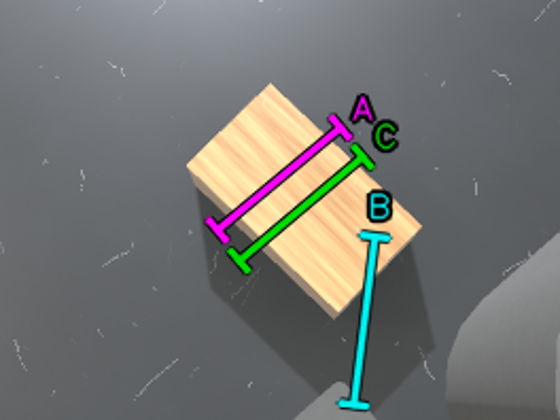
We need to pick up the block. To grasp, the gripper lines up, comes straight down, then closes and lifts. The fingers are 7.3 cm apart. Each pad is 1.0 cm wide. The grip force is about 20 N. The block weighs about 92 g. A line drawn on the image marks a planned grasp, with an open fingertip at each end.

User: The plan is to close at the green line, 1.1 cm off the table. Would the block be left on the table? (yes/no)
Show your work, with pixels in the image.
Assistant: Open fingertips: (239, 260) and (362, 156)
Way in: clear.
The fingers overlap it by 2.3 cm from their tips.
Width at the pads: 5.1 cm
Once gripped, the pads press on it about 5° from head-on.
Weight: about 92 g
Center of mass: (303, 204), 0.1 cm horizontally from the middle of where it's gripped
The pads can hold that.
Answer: no
